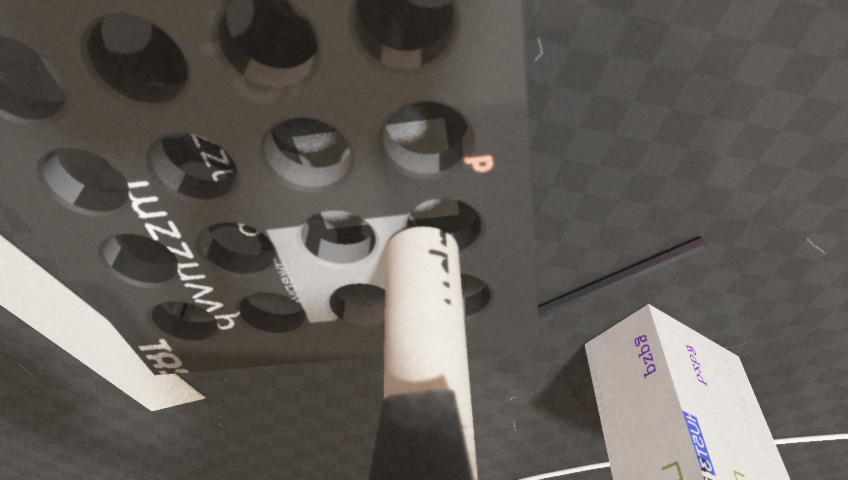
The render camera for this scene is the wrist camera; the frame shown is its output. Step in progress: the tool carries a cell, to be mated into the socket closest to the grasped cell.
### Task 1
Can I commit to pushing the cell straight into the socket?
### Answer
Not yet. Swing the cell's back end 2.3° left and 3.7° to the near side, pivoting on its tip. Move the cell 4 mm right and 5 mm to the near side. Then push it straight in.
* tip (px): (422, 250)
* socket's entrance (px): (443, 230)
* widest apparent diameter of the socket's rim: 77 px
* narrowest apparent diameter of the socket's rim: 55 px
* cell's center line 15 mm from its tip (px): (424, 312)
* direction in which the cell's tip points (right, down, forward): [-0.03, -0.75, 0.66]
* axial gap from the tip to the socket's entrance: 1 mm
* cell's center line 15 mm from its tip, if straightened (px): (420, 308)
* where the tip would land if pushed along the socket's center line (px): (422, 247)
